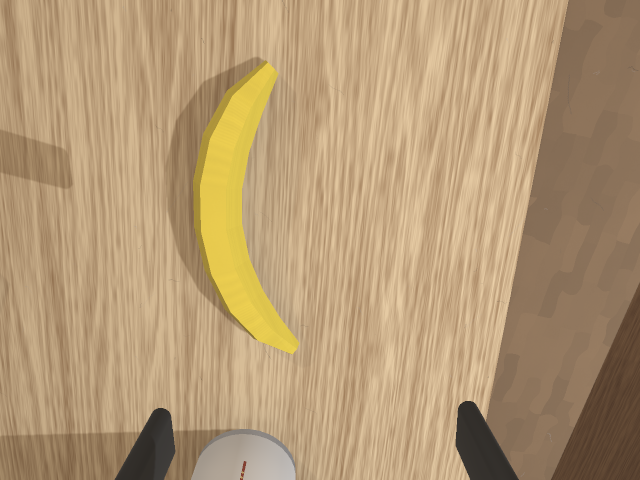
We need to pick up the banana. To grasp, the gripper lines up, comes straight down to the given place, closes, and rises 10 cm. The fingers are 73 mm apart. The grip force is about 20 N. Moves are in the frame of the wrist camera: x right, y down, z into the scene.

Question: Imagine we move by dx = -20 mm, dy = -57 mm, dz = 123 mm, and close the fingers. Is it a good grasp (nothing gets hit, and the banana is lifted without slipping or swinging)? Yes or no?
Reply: No

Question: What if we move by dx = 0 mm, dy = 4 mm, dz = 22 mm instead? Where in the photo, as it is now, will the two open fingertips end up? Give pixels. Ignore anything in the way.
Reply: (197, 414) and (433, 408)

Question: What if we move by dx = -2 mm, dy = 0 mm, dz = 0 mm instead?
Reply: (168, 428) and (449, 421)

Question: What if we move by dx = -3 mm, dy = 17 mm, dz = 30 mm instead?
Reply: (197, 443) and (418, 438)

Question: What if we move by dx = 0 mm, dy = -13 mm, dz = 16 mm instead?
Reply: (192, 364) and (439, 359)

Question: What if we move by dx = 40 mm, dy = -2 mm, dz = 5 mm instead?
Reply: (329, 413) and (596, 406)

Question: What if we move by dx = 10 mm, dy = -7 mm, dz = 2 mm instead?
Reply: (214, 400) and (490, 394)

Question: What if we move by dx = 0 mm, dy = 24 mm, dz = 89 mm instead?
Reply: (238, 400) and (396, 396)
